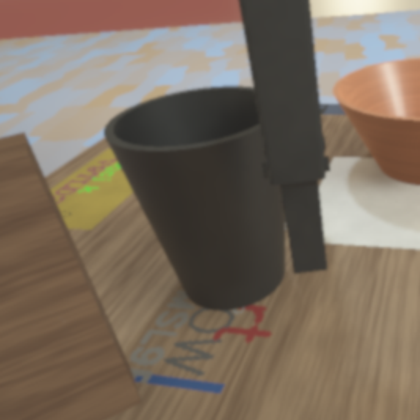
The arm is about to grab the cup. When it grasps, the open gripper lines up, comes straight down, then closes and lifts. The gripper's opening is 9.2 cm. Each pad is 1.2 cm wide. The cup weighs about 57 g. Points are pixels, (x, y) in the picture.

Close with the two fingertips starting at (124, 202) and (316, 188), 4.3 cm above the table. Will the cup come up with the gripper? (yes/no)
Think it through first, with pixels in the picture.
Way in: clear.
The fingers overlap it by 4.3 cm from their tips.
Width at the pads: 6.8 cm
Once gripped, the pads press on it head-on.
Weight: about 57 g
Center of mass: (219, 207), 0.7 cm horizontally from the middle of where it's gripped
The pads can hold that.
Answer: yes
